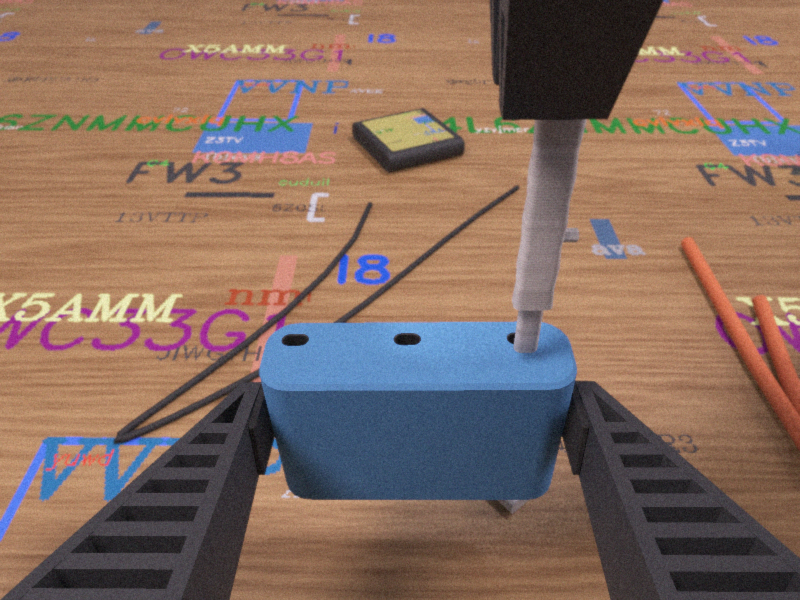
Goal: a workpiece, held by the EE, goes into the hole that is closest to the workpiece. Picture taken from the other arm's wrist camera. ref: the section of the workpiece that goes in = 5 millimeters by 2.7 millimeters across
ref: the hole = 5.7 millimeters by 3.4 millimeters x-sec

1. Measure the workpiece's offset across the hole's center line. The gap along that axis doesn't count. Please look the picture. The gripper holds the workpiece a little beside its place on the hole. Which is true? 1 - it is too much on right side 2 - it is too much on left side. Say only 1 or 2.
1
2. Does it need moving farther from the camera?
Yes.
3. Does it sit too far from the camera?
No.
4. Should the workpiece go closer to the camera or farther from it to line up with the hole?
Farther
